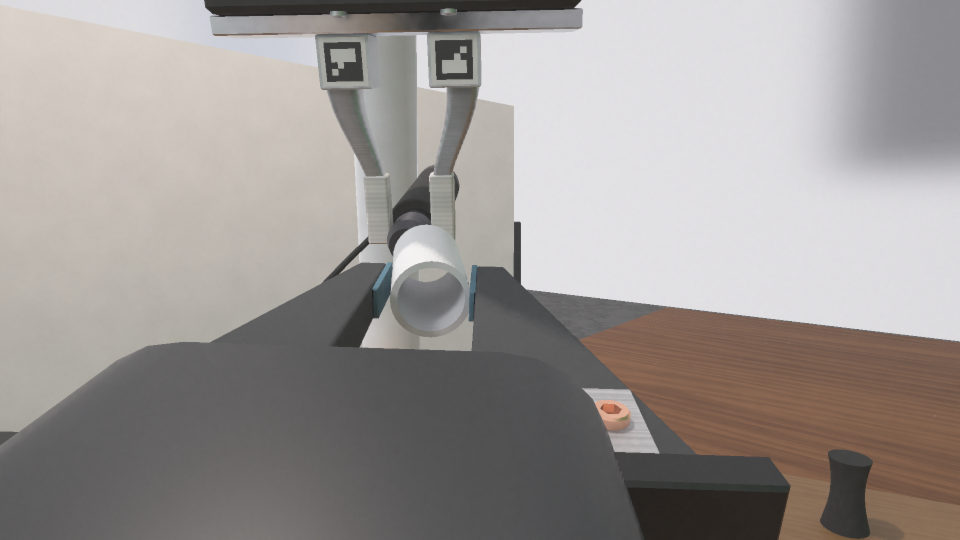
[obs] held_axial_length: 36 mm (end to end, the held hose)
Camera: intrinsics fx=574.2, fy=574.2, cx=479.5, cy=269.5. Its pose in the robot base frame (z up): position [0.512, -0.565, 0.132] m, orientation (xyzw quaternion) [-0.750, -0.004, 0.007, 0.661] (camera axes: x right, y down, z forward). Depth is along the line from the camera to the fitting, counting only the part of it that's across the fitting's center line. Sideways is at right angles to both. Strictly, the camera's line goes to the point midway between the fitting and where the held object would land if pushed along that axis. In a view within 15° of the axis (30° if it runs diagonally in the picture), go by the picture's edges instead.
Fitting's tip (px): (406, 246)
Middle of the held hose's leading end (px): (426, 256)
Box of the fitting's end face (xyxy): [388, 228, 424, 263]
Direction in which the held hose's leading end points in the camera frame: [-0.12, -0.31, 0.94]
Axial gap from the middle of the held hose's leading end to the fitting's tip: 26.5 mm
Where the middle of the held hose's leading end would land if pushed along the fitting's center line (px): (434, 234)
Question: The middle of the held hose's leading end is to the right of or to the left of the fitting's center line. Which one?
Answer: Right
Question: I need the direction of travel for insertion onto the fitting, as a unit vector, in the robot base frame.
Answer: [0.00, 0.98, 0.18]
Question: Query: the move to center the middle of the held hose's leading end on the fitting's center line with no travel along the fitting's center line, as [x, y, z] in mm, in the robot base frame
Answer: [-9.7, 0.7, -3.9]
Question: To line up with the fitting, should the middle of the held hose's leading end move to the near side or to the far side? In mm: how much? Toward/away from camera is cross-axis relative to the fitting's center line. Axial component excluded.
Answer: 7.8 mm to the far side
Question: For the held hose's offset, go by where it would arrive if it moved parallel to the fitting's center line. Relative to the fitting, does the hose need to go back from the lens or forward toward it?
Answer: Back from the lens, 7.8 mm.
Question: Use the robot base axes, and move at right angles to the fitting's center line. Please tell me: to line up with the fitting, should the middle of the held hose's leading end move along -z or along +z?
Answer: -z
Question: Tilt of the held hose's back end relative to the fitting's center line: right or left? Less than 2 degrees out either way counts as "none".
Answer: Right
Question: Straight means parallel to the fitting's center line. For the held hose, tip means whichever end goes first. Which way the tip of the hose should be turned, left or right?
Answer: It should be turned to the right.
